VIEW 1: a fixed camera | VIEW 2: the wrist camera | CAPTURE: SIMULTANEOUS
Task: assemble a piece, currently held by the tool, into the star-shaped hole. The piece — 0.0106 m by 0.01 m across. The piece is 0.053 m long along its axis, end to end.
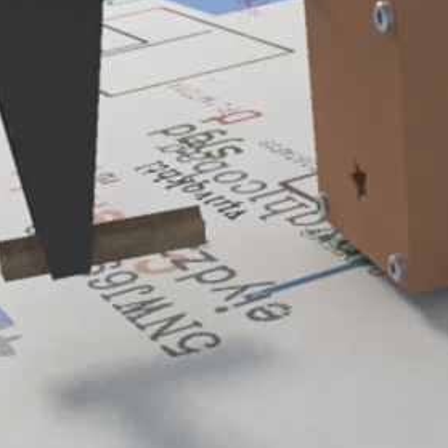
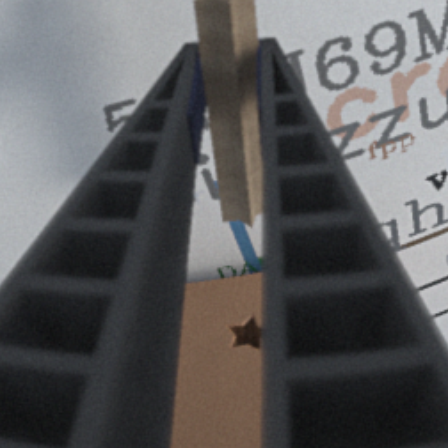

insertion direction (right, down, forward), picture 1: [0.96, -0.21, 0.15]
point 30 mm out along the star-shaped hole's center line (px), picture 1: (249, 205)
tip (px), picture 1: (201, 225)
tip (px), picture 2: (244, 211)
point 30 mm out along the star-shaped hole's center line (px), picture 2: (239, 262)
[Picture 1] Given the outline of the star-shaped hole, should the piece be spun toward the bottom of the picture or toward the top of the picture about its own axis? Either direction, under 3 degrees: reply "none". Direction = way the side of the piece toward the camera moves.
up
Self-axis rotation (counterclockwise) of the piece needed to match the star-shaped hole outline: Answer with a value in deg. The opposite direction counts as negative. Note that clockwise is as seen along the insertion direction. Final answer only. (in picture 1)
9.6
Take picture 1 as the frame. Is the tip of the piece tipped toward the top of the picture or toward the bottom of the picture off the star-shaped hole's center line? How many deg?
down, 1.4 degrees
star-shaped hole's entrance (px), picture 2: (248, 333)
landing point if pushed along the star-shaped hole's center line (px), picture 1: (356, 192)
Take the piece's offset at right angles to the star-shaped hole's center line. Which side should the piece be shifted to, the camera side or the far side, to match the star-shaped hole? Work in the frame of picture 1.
The camera side, 3.8 mm.
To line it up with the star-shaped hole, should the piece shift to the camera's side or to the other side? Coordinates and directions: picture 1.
the camera's side
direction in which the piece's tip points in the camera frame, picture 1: [0.97, -0.19, 0.17]
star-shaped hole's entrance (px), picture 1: (359, 181)
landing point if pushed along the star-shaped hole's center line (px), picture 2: (256, 320)
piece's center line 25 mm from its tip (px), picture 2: (234, 122)
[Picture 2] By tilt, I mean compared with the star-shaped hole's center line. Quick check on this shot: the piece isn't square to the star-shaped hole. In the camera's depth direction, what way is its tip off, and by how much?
Away from the camera, 1.5°
